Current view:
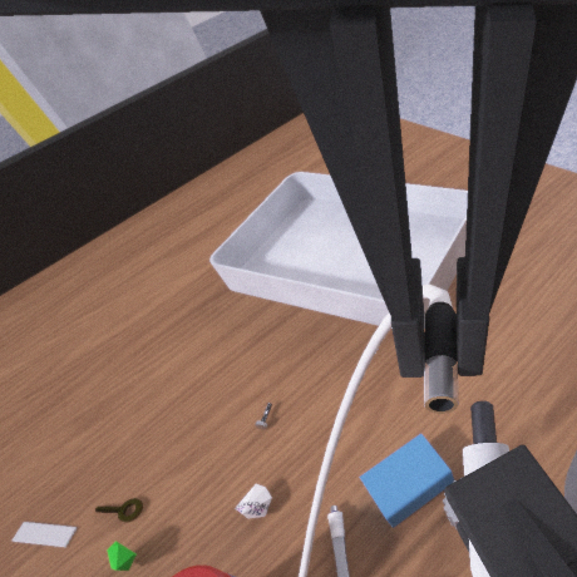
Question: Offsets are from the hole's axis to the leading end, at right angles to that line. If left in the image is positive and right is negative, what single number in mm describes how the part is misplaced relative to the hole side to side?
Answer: -9.7 mm
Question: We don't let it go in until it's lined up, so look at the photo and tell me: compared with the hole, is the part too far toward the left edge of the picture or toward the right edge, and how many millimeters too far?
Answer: Toward the right edge, 9.7 mm
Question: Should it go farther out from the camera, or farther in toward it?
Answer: Farther out from the camera, 1.0 mm.
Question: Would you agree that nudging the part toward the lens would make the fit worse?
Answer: Yes
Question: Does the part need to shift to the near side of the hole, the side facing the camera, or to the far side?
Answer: far
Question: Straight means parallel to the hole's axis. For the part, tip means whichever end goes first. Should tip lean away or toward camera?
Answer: away
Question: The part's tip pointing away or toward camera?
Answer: toward
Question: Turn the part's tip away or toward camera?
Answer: away
